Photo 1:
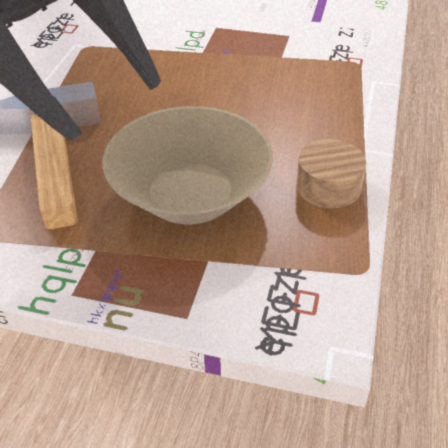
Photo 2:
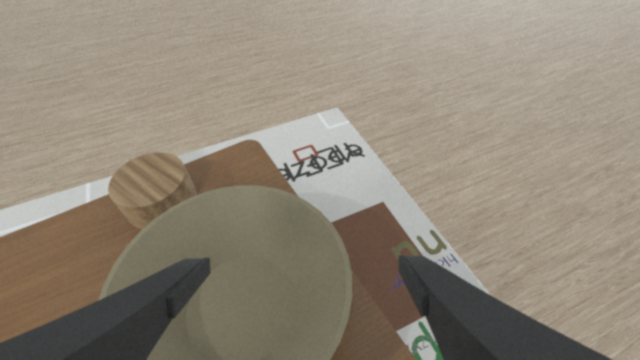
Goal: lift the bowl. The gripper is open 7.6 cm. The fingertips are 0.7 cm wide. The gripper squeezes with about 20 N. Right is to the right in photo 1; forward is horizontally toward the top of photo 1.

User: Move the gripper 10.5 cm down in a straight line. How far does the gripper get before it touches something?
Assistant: About 9.3 cm
